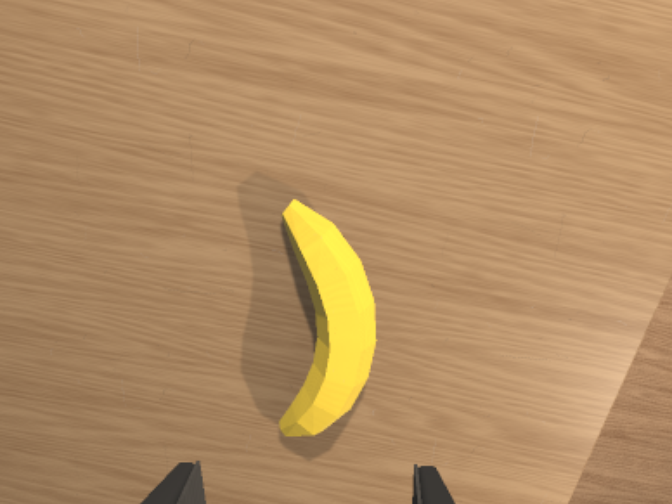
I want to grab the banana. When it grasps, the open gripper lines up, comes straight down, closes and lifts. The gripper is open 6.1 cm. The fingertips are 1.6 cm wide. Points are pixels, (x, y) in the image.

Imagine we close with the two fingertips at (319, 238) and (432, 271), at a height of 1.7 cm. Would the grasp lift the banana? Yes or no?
No
